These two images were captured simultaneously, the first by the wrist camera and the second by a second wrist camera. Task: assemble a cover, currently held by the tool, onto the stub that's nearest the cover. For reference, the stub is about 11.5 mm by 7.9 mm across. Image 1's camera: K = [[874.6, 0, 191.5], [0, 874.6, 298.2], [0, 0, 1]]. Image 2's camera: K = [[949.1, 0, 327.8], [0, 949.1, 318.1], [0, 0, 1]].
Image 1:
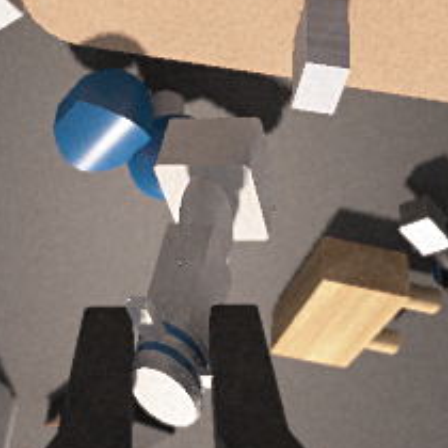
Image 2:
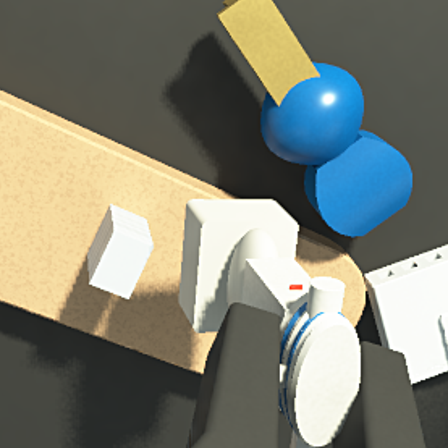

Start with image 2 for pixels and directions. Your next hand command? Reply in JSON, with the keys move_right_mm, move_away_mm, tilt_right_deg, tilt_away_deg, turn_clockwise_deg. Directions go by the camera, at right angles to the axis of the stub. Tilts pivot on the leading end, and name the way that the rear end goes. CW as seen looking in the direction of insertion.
{"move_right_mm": -19.3, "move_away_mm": -0.5, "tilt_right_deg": -6, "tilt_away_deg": -5, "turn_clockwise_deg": 21}

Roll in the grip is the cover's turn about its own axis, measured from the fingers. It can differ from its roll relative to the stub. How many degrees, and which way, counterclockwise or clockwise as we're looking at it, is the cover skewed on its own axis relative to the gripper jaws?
15 degrees counterclockwise

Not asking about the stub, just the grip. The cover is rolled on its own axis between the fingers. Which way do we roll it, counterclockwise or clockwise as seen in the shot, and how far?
Clockwise, 15°
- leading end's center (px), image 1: [225, 156]
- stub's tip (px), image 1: [320, 89]
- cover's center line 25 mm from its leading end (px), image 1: [197, 265]
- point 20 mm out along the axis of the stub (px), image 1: [320, 175]
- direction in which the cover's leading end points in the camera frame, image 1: [0.21, -0.83, 0.52]
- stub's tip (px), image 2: [121, 265]
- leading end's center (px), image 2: [227, 253]
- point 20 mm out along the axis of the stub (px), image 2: [128, 305]
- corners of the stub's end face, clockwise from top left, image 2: [114, 230], [153, 246], [128, 299], [89, 284]
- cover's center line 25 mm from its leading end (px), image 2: [270, 310]
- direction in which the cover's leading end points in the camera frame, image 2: [-0.36, -0.42, 0.83]
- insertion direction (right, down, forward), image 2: [-0.25, -0.39, 0.89]
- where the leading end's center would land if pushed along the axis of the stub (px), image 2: [220, 238]
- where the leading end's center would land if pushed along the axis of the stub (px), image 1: [227, 123]

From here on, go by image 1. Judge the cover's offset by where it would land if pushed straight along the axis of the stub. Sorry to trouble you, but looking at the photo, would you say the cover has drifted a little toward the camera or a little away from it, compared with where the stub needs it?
away

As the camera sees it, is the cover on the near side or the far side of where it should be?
the far side

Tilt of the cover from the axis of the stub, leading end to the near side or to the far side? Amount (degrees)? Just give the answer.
1° to the far side
